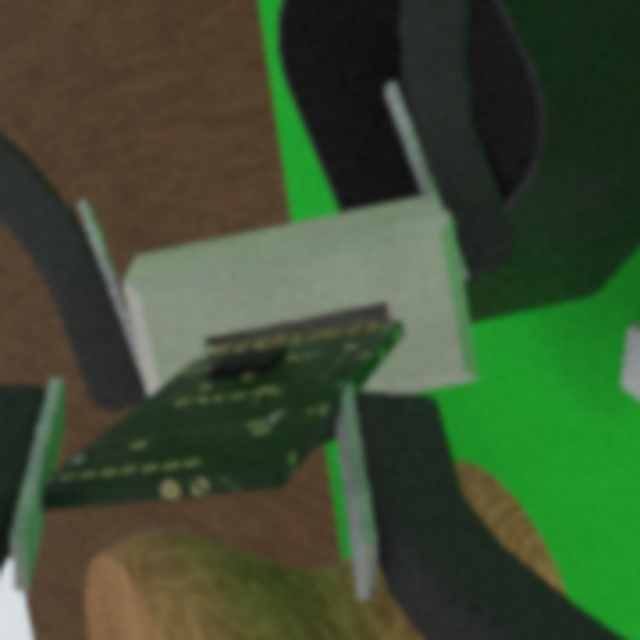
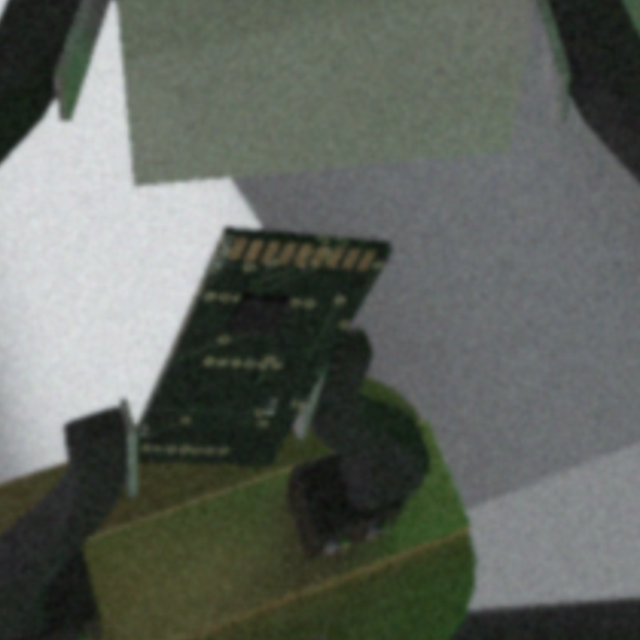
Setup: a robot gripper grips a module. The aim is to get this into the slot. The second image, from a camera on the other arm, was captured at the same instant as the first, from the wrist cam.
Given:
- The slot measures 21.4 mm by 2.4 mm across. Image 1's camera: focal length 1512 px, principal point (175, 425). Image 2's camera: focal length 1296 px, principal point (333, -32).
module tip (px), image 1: (306, 339)
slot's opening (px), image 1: (298, 330)
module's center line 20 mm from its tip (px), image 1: (253, 391)
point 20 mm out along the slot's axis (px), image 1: (306, 363)
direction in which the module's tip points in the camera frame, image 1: [0.32, -0.29, 0.90]
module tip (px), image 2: (310, 237)
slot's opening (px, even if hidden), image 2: (307, 114)
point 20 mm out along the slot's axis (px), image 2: (303, 233)
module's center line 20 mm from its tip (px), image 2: (259, 339)
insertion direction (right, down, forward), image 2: [0.04, -0.77, -0.64]
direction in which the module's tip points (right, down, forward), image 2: [0.33, -0.75, -0.57]
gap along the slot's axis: 18 mm
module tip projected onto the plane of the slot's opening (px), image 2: (314, 128)
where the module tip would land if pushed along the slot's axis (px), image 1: (299, 311)
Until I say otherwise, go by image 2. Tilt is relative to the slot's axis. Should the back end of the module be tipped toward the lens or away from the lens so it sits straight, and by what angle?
Away from the lens, 3°
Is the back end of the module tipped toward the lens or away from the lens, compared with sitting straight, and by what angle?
Toward the lens, 3°
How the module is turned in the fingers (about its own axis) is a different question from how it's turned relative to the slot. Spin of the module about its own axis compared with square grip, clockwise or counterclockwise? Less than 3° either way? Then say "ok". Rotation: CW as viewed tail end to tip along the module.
counterclockwise
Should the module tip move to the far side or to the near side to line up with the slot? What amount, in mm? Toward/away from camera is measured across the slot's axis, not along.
far side, 2 mm
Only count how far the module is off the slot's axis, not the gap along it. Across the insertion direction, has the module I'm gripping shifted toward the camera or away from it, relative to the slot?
It has shifted toward the camera.
